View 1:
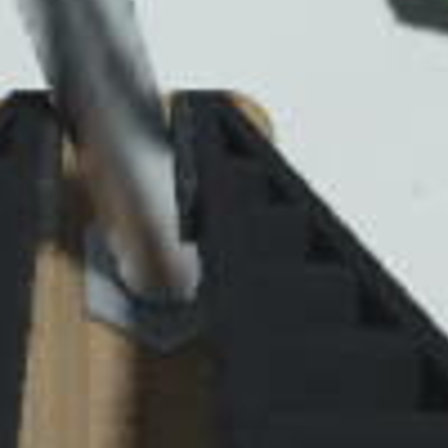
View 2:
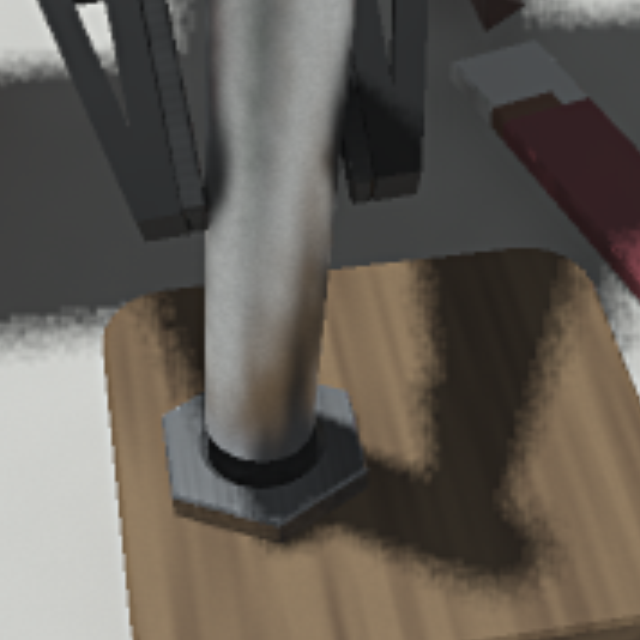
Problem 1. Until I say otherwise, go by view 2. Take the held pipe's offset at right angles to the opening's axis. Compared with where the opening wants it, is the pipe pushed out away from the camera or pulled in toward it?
Pushed out
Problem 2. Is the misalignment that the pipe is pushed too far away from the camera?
Yes
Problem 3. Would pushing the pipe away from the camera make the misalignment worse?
Yes
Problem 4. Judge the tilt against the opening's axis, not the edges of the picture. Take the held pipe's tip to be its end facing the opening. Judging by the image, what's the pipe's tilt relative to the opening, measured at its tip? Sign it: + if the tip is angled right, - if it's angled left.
-6°
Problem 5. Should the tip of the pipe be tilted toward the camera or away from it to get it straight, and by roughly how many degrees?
Toward the camera, 4°
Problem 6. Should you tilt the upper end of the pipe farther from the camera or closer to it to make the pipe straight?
farther
